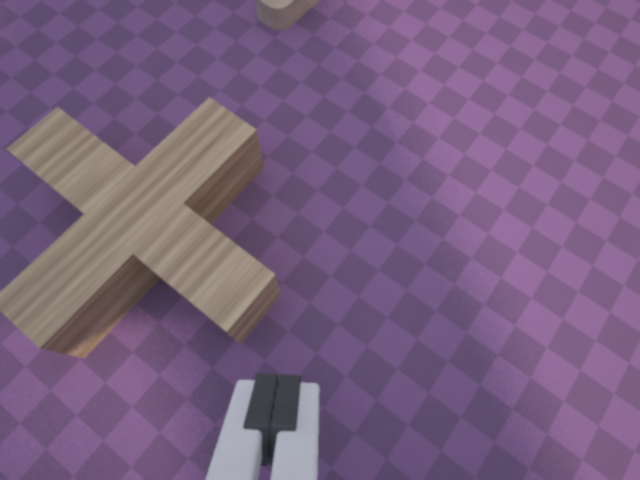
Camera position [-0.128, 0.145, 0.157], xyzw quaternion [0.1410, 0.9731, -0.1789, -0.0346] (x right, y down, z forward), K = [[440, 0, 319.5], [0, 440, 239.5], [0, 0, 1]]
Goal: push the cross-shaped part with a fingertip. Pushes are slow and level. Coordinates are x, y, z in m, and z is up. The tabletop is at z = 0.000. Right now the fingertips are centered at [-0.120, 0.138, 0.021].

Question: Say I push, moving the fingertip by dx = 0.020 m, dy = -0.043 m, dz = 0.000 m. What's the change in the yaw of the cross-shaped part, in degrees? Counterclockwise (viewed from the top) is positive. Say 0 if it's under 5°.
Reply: 0
